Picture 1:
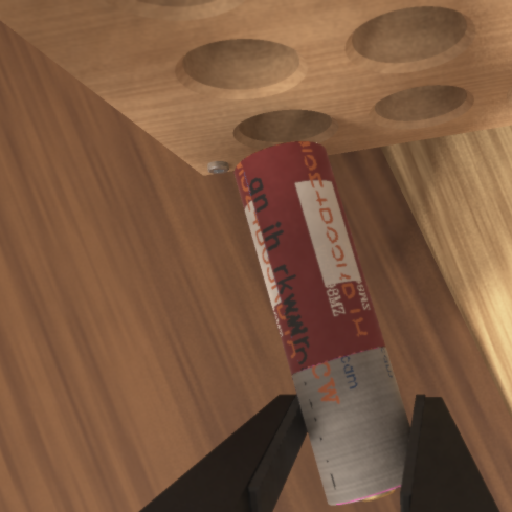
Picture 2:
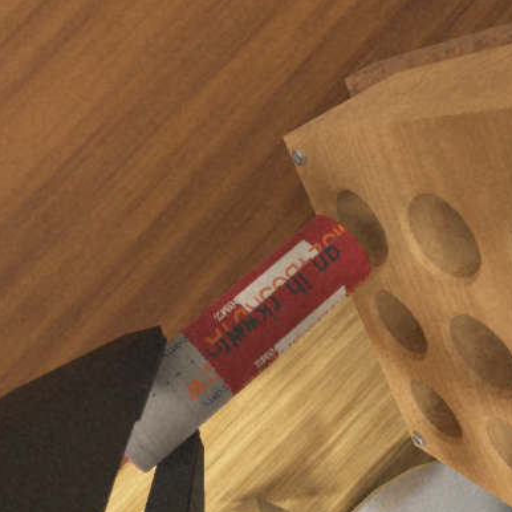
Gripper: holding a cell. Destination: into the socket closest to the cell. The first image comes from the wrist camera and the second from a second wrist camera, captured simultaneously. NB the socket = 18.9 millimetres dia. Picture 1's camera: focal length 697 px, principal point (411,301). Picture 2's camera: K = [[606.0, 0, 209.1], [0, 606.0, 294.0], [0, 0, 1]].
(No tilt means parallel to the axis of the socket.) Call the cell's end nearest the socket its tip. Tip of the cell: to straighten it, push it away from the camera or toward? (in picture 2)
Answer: Away

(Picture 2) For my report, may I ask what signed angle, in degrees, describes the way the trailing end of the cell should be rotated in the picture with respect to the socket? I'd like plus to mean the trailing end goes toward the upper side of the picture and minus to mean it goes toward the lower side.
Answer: +9°

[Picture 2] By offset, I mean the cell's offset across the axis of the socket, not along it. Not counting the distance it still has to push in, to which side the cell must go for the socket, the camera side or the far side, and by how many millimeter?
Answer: To the far side, 6.2 mm.

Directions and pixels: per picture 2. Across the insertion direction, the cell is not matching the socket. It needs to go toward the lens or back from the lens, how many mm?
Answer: Back from the lens, 6.2 mm.

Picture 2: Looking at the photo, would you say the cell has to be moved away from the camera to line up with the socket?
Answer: Yes

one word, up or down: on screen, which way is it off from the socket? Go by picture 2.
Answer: down

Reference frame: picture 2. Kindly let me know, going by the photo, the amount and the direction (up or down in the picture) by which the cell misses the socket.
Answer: Down, 1.8 mm
